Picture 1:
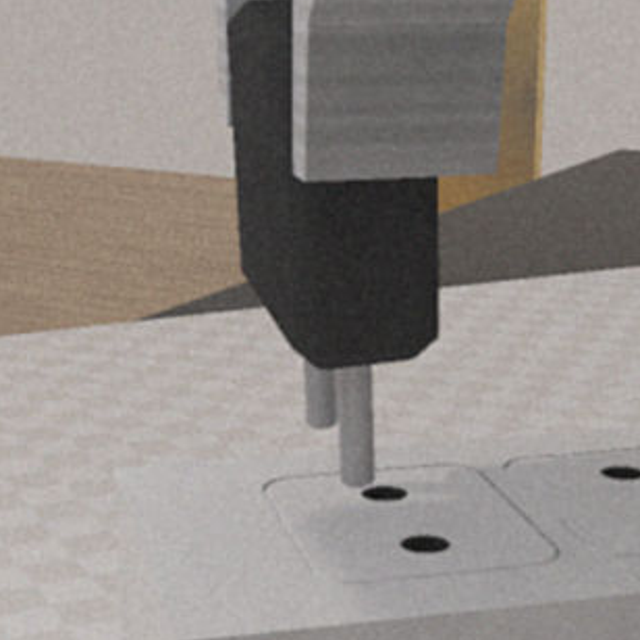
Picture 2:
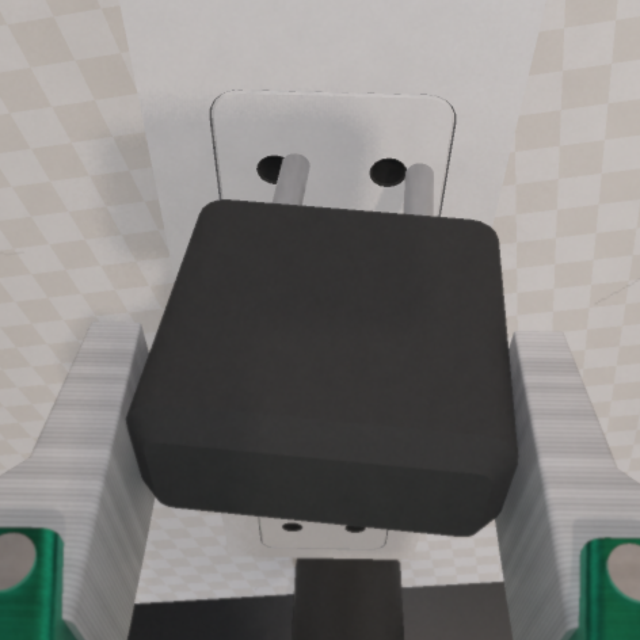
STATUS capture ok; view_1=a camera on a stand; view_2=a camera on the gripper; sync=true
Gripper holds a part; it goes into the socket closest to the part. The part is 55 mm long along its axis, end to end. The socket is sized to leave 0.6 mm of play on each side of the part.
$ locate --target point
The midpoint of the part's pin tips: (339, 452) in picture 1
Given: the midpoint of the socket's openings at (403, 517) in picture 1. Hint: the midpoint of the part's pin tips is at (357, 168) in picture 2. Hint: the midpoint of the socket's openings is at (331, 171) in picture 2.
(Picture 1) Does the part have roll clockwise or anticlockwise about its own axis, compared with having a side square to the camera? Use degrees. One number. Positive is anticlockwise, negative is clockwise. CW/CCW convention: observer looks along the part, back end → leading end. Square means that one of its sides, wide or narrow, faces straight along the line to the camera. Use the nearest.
13
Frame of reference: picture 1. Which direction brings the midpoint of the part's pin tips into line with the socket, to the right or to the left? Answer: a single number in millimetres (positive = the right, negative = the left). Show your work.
Leading end at (339, 452), socket at (403, 517)
Gap along the axis ≈ 8.3 mm
Pushed straight in, it lands at (339, 512)
Its miss has a component of 64.6 px to the left
Scale that way ≈ 7.68 px/mm
Offset = 64.6 / 7.68 = 8.4 mm
=> 8.4
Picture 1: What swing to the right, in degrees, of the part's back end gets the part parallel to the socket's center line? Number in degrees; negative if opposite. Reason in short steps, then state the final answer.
Leading end at (339, 452)
30 mm back along its center line: (331, 227)
If it were straight, that would be at (339, 222)
The difference has a component of 7.3 px to the left
At about 8.12 px/mm, that's 7.3 / 8.12 = 0.9 mm
Its back end leans asin(0.9 / 30) = 2° that way, so its leading end points to the right
=> 2
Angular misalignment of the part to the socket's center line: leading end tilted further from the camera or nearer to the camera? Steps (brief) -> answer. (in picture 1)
Leading end at (339, 452)
30 mm back along its center line: (331, 227)
If it were straight, that would be at (339, 222)
The difference has a component of 4.5 px nearer to the camera
At about 1.51 px/mm, that's 4.5 / 1.51 = 3.0 mm
Its back end leans asin(3.0 / 30) = 6° that way, so its leading end points further from the camera
=> Further
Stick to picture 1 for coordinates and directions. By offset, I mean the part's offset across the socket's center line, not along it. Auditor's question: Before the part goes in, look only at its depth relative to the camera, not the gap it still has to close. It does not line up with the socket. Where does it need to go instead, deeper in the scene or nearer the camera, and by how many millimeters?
Nearer the camera, 1.9 mm
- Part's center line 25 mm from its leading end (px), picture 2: (343, 282)
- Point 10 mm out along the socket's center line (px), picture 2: (331, 211)
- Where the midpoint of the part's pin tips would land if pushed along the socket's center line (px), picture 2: (357, 135)
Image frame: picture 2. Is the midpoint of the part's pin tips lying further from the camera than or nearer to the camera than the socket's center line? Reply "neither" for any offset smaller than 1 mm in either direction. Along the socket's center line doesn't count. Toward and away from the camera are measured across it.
Nearer
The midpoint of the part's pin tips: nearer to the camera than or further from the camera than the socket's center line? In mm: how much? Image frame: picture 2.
7.5 mm nearer
